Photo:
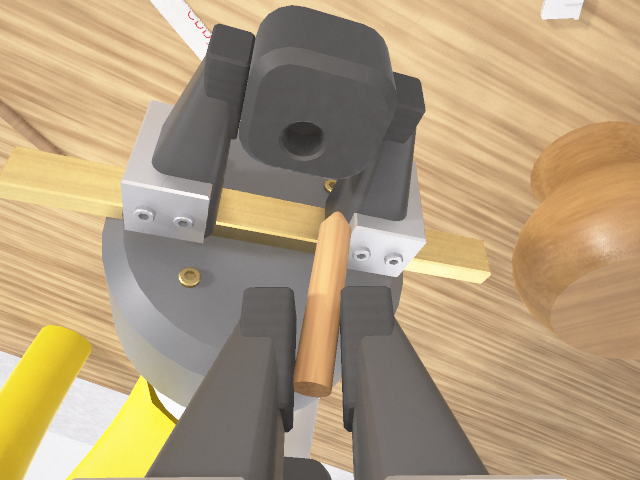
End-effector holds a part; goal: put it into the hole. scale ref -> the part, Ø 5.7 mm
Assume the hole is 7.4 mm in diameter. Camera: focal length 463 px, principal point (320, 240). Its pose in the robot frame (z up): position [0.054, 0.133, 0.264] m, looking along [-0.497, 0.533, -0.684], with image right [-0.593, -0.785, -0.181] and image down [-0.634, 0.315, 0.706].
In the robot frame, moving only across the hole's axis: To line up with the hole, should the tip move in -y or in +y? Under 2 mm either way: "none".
-y
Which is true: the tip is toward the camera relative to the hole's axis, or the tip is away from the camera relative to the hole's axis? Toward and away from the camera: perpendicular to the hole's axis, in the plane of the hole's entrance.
away
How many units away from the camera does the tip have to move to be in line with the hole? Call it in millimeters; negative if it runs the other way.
-11.9
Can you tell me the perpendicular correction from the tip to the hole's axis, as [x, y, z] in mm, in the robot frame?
[13.0, -2.4, 1.9]
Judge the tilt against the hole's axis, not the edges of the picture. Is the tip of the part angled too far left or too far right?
Too far right
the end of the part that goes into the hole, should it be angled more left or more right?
left
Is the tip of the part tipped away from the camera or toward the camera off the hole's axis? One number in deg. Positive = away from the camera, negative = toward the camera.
-2
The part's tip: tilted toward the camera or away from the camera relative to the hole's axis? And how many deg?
toward, 2 degrees
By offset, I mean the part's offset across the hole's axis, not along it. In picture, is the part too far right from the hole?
Yes
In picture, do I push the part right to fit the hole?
No
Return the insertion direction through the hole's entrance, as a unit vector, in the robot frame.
[0.16, 0.11, -0.98]
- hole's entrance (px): (303, 141)
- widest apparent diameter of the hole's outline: 43 px
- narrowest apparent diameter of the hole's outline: 34 px
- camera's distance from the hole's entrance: 8.2 cm
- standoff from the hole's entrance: 6.2 mm
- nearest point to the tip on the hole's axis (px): (302, 165)
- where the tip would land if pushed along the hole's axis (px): (336, 191)
